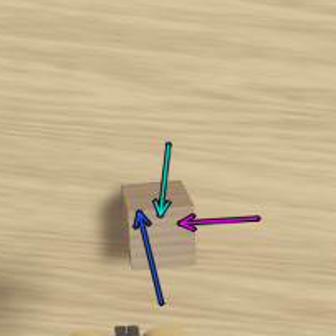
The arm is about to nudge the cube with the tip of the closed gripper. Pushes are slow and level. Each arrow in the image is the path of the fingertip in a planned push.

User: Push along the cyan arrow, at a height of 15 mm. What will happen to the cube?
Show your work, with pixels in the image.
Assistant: The push goes from [168, 144] to [160, 214].
In the image, it goes mostly down.
The center of mass is at [157, 223]. Projected to the push's height, it's at [159, 230].
The push's line passes through the center of mass.
Pushing down, through the center of mass, slides it with almost no turn.
Answer: It slides along with almost no turn.
